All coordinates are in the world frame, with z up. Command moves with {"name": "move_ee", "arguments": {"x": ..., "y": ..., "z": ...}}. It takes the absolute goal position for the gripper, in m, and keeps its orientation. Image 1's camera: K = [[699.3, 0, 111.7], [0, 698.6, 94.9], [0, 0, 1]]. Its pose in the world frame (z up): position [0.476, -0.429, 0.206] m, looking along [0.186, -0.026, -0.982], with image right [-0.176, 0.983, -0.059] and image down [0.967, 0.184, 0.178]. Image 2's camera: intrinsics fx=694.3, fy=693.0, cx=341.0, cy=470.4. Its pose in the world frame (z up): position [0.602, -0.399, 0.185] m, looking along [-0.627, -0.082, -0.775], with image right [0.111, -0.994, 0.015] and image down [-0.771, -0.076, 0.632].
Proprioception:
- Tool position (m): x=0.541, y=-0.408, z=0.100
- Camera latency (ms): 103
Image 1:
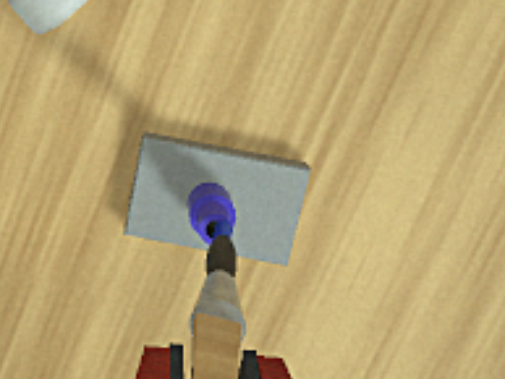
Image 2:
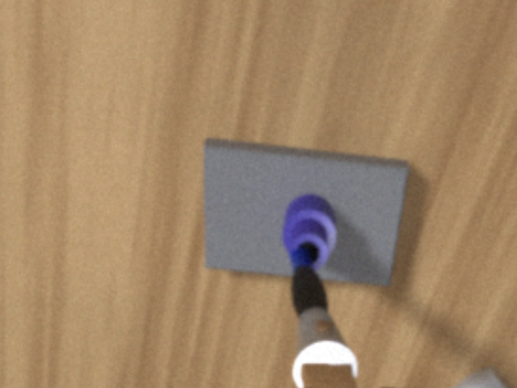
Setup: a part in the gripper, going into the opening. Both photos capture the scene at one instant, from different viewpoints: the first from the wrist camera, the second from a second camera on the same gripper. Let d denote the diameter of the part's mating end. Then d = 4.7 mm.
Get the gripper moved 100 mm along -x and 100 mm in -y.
{"name": "move_ee", "arguments": {"x": 0.441, "y": -0.508, "z": 0.100}}
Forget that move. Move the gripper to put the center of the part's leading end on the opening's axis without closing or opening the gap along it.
{"name": "move_ee", "arguments": {"x": 0.542, "y": -0.410, "z": 0.100}}
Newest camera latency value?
103 ms
